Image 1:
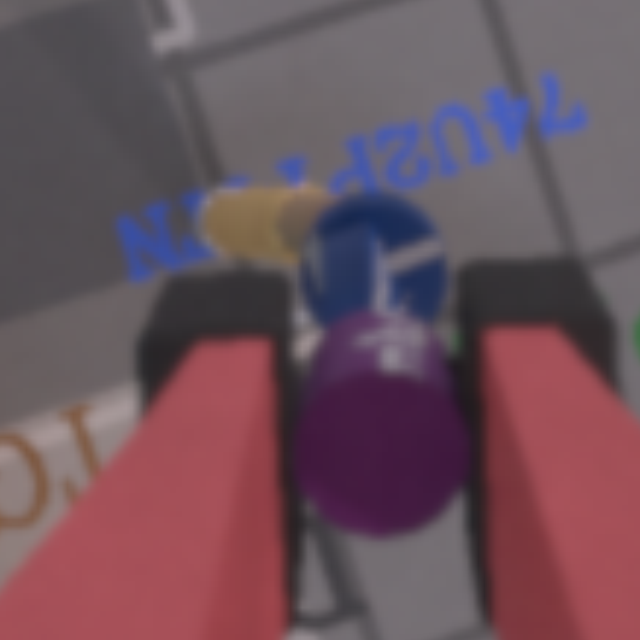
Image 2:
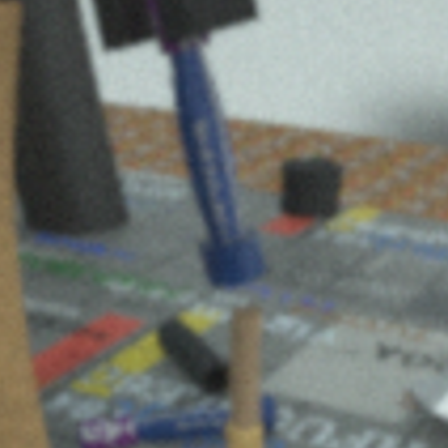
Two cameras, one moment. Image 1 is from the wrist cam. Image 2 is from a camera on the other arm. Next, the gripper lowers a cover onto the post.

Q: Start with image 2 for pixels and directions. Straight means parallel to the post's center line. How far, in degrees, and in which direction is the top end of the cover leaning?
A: 14° to the left
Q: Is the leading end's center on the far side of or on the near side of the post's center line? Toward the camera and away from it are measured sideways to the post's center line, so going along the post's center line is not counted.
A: near side
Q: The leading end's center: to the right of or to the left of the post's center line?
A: left
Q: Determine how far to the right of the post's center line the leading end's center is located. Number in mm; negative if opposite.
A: -2.0
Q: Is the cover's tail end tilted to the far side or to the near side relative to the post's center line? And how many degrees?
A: far side, 2°
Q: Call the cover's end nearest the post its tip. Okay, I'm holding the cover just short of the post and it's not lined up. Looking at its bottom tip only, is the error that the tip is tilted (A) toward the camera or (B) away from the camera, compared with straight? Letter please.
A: A
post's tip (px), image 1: [356, 228]
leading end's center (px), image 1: [373, 260]
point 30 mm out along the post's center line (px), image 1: [434, 232]
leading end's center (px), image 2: [237, 277]
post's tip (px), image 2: [246, 310]
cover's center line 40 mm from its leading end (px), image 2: [192, 80]
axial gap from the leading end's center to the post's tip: 7.5 mm
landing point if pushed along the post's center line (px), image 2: [236, 313]
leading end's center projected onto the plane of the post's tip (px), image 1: [355, 258]
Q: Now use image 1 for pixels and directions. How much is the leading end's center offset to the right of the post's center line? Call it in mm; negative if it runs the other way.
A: -0.1
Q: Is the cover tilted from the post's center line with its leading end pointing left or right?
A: right
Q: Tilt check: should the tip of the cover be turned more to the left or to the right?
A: left
